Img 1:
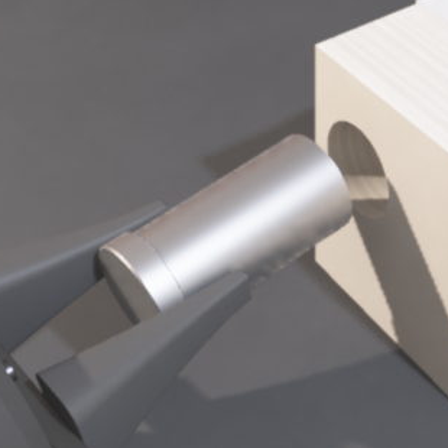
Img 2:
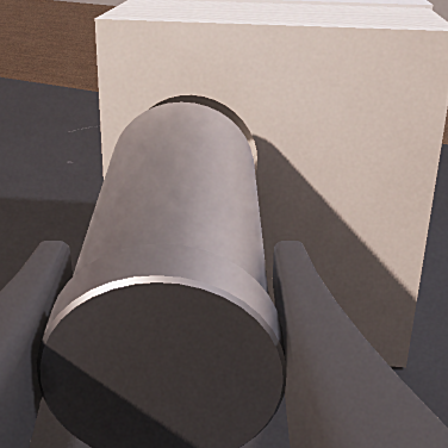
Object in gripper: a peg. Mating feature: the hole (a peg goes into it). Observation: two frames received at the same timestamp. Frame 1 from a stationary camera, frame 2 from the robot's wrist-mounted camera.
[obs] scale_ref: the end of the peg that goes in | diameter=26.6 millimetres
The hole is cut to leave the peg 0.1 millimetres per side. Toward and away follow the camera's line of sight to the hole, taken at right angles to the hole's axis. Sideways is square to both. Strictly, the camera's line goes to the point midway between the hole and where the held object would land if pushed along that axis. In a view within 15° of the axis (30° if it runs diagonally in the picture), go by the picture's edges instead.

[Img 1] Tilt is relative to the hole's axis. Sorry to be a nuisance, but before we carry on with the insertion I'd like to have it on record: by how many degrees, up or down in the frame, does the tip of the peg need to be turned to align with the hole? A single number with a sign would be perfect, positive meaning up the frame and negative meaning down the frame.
-8°
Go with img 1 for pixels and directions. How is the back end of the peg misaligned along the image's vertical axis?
Tilted down
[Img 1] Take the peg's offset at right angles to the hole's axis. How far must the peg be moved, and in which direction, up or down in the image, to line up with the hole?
1.6 mm down
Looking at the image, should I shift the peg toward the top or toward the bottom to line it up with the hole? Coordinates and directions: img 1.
Shift it toward the bottom of the image.
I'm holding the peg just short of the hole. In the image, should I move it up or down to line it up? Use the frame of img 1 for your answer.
down
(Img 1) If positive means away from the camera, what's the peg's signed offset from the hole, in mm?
-1.7 mm
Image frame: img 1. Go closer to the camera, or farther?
Farther.
